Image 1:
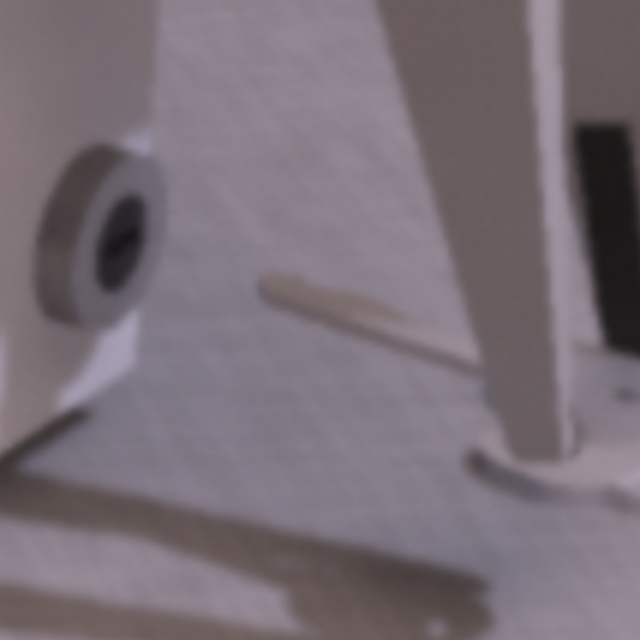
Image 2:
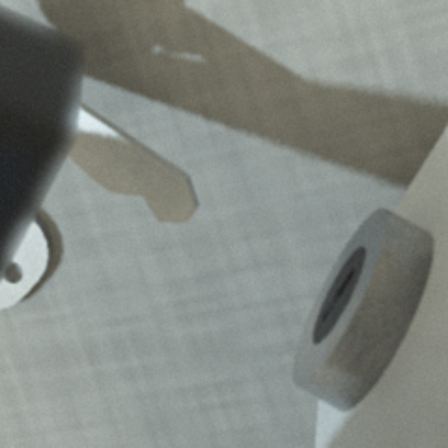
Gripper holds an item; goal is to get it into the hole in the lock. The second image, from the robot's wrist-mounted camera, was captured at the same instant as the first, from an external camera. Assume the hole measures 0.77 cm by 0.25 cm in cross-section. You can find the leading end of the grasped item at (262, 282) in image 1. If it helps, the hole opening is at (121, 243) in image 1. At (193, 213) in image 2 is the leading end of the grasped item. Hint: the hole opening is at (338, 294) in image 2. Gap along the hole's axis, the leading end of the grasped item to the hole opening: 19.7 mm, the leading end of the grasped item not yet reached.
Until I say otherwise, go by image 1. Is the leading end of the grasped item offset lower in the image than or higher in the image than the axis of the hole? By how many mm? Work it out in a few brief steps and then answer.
Tip at (262, 282), hole at (121, 243)
Gap along the axis ≈ 19.7 mm
Pushed straight in, it lands at (121, 245)
Its miss has a component of 1.4 px toward the bottom of the picture
Scale that way ≈ 7.8 px/mm
Offset = 1.4 / 7.8 = 0.2 mm
Answer: lower, 0.2 mm

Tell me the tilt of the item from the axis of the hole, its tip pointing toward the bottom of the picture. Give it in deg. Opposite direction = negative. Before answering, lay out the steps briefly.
Tip at (262, 282)
30 mm back along its center line: (479, 357)
If it were straight, that would be at (491, 344)
The difference has a component of 16.0 px toward the bottom of the picture
At about 8.32 px/mm, that's 16.0 / 8.32 = 1.9 mm
Its tail end leans asin(1.9 / 30) = 4° that way, so its tip points toward the top of the picture
Answer: -4

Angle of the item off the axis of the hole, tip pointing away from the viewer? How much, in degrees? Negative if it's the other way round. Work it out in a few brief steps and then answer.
Tip at (262, 282)
30 mm back along its center line: (479, 357)
If it were straight, that would be at (491, 344)
The difference has a component of 6.4 px toward the viewer
At about 3.16 px/mm, that's 6.4 / 3.16 = 2.0 mm
Its tail end leans asin(2.0 / 30) = 4° that way, so its tip points away from the viewer
Answer: 4
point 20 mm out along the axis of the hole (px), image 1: (264, 282)
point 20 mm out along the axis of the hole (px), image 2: (190, 212)
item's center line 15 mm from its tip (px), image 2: (93, 145)
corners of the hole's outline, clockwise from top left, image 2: (354, 265), (354, 274), (323, 324), (323, 314)
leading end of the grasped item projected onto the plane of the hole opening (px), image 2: (338, 294)

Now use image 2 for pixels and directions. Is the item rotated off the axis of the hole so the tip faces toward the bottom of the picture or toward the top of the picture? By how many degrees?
down, 5°

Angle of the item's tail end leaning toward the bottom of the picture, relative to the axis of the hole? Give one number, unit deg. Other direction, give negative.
-5
